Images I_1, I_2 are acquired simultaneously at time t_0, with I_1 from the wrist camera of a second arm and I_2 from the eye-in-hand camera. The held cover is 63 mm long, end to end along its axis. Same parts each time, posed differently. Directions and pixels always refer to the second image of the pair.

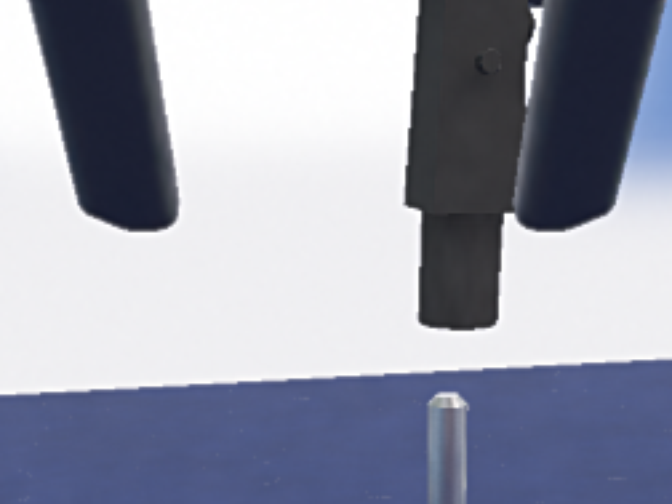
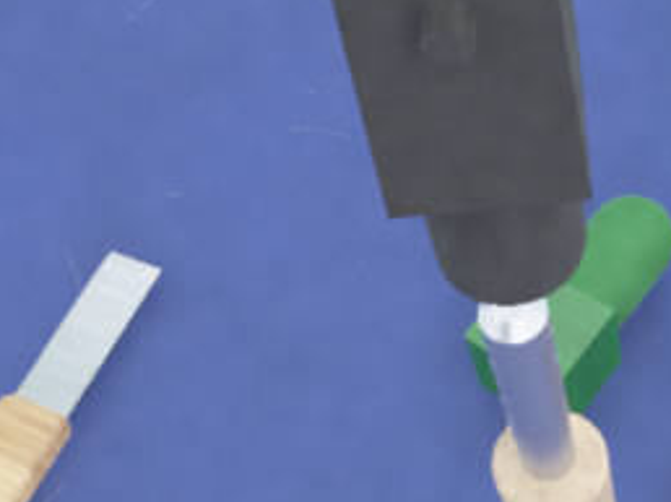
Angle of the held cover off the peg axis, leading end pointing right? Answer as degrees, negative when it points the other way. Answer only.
-0.5

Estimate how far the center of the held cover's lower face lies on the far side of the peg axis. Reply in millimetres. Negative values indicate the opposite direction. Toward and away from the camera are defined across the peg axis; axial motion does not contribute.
-0.8

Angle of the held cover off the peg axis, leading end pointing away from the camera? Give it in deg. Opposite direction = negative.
2.6
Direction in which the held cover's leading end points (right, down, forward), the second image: [0.16, 0.49, 0.86]

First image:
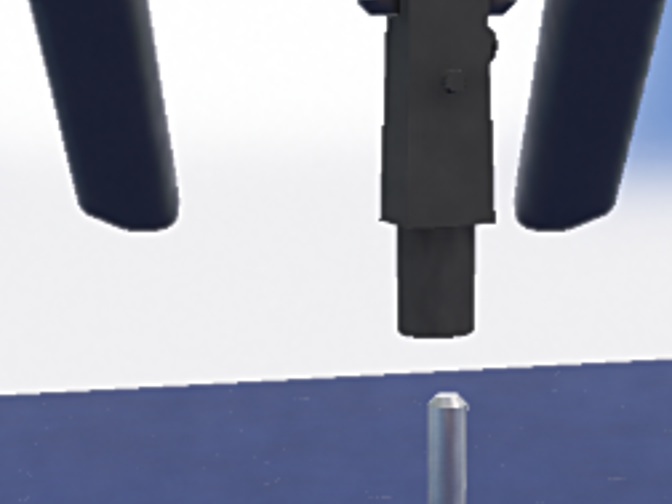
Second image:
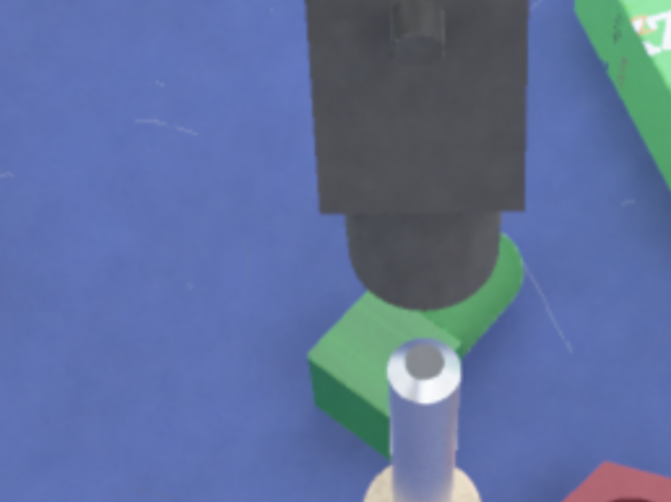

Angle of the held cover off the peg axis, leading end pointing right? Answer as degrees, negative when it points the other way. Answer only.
1.0

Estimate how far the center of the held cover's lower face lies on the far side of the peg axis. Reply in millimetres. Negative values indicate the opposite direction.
7.1

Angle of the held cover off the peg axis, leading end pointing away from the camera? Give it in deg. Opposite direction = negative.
2.0
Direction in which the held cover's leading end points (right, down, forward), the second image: [0.02, 0.50, 0.87]

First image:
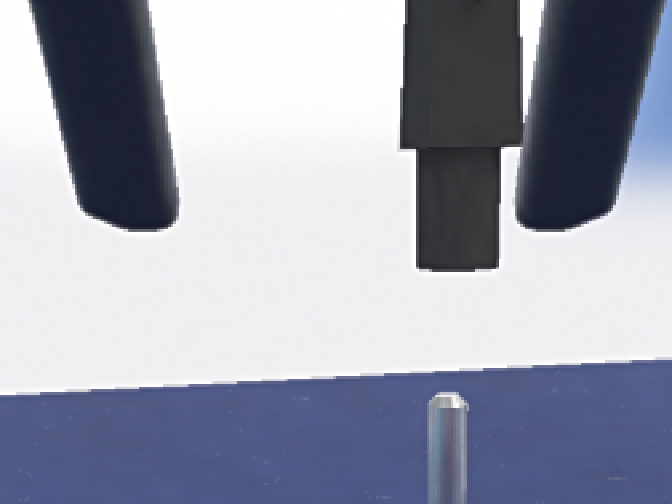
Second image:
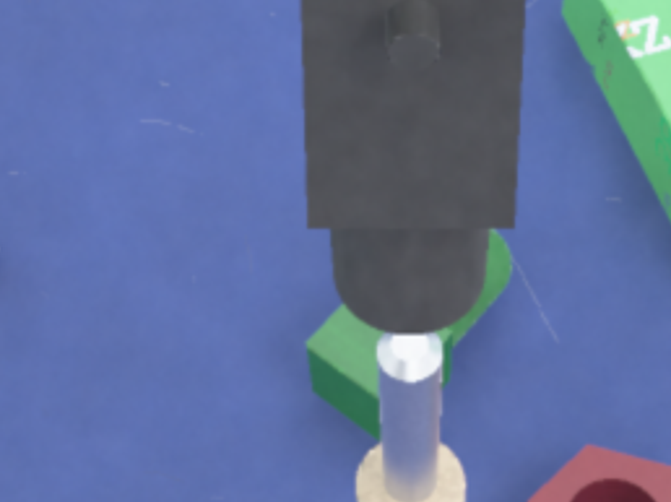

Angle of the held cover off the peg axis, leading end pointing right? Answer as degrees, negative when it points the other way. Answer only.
-0.4

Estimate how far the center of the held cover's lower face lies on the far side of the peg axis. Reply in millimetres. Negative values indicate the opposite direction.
-4.5

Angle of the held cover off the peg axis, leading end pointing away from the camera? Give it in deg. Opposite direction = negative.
-1.2
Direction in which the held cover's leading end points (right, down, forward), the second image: [-0.01, 0.54, 0.84]

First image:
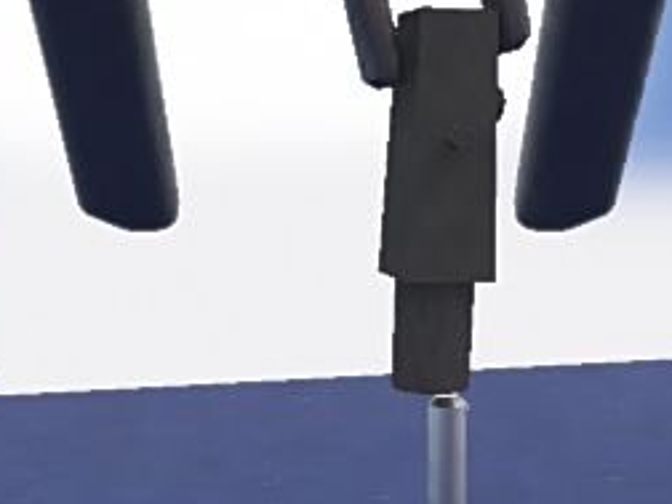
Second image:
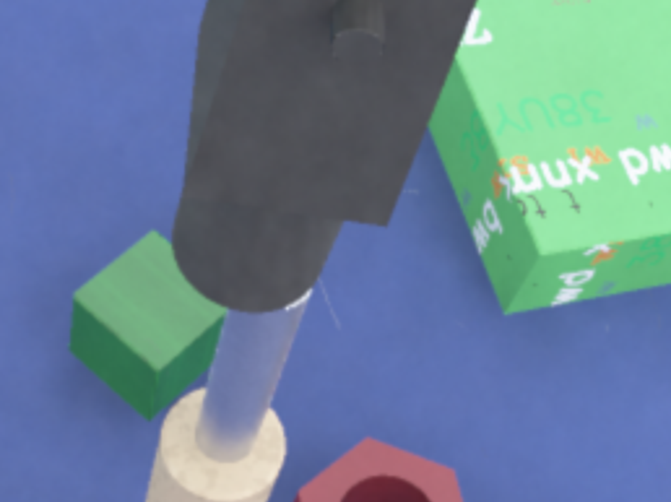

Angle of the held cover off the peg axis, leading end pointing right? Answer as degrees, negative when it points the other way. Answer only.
-2.1

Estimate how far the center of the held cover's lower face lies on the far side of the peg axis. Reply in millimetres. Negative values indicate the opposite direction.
0.1

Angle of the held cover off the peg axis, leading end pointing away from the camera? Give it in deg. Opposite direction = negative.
0.9
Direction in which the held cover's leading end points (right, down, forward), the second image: [-0.28, 0.50, 0.82]
